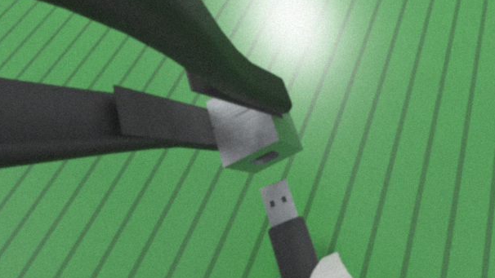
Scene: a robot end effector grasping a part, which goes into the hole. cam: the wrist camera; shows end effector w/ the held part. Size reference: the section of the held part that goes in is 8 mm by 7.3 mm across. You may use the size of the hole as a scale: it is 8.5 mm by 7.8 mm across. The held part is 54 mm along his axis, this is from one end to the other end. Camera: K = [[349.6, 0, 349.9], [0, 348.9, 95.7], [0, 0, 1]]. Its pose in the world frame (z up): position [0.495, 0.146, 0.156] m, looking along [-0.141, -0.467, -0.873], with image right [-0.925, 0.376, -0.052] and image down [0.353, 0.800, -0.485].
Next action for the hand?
Turn the part 19° counterclockwise, as seen from its tail end. Then slide it straight in.
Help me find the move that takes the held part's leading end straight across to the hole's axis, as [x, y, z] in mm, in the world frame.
[-0.1, 0.0, 0.0]
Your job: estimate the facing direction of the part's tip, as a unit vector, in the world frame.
[0.00, -1.00, 0.09]
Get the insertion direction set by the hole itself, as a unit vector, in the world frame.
[0.00, -1.00, 0.09]
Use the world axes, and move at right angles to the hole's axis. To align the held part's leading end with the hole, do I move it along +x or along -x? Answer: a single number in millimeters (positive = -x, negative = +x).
0
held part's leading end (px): (274, 185)
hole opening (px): (266, 158)
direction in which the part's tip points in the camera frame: [-0.38, -0.84, 0.39]
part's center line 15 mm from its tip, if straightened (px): (289, 234)
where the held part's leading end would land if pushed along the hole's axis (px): (265, 158)
